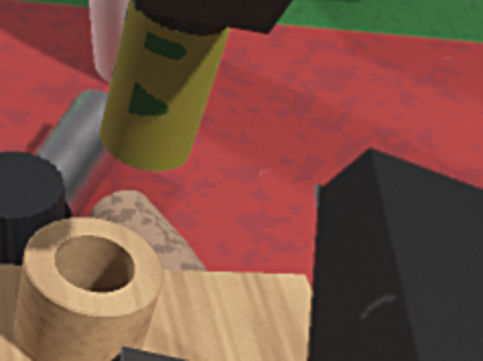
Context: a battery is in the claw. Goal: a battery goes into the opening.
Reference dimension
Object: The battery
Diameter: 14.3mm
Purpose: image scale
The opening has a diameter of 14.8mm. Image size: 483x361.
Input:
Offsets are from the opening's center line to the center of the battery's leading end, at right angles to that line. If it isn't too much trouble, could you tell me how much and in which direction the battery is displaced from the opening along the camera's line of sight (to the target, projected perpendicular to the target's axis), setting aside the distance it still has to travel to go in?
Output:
3.5 mm toward the camera

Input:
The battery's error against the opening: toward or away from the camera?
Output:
Toward

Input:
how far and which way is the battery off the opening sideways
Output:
3.4 mm right

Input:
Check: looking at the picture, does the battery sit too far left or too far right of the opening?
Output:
Too far right

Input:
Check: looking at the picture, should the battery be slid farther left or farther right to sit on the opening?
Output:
Farther left
